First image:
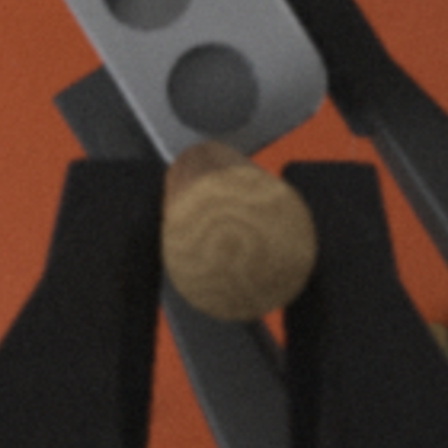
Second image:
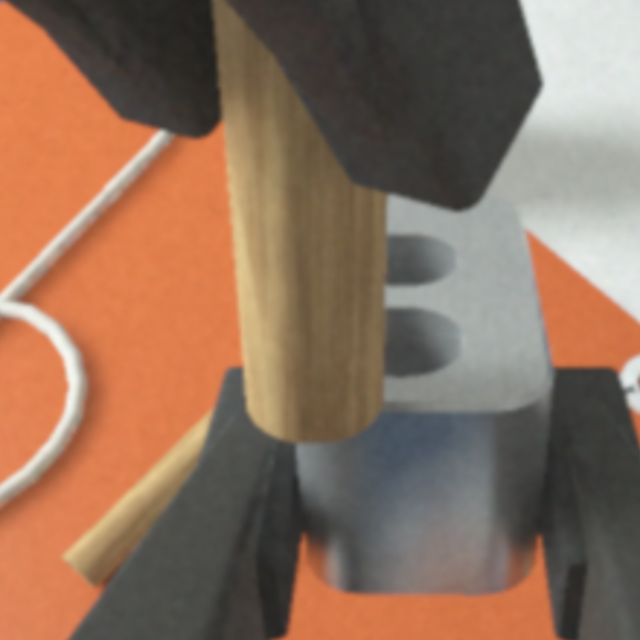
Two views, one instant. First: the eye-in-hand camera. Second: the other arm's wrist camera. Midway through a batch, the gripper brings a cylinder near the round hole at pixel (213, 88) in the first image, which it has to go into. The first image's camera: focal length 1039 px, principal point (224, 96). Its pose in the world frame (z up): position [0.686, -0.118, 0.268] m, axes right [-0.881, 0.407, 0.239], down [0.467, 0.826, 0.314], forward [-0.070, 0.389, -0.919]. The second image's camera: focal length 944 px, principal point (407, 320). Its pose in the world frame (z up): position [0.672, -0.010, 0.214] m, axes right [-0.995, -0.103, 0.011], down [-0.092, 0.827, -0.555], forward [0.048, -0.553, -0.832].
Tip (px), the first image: (210, 185)
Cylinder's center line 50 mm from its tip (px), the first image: (231, 228)
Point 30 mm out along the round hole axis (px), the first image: (210, 81)
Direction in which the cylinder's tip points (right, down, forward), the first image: [-0.05, 0.01, 1.00]
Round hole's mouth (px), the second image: (401, 340)
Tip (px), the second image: (315, 398)
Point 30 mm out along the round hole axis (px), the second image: (397, 49)
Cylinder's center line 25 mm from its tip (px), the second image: (307, 148)
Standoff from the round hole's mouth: 1.0 mm
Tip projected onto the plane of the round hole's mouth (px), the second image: (316, 406)
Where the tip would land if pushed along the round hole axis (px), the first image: (210, 185)
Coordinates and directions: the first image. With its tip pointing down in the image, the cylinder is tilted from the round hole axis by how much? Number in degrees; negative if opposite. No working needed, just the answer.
-1
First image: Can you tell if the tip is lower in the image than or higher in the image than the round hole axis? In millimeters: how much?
Lower, 13.7 mm
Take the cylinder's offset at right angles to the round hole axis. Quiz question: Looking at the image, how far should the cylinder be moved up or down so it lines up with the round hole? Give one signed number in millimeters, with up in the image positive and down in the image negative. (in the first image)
+13.7 mm
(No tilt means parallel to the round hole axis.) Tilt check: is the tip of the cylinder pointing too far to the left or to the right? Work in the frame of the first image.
left
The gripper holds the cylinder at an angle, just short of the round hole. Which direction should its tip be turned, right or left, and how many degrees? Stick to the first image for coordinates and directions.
Right, 3 degrees
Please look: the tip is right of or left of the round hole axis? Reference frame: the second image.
Left
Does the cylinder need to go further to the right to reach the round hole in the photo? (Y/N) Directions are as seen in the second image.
Y
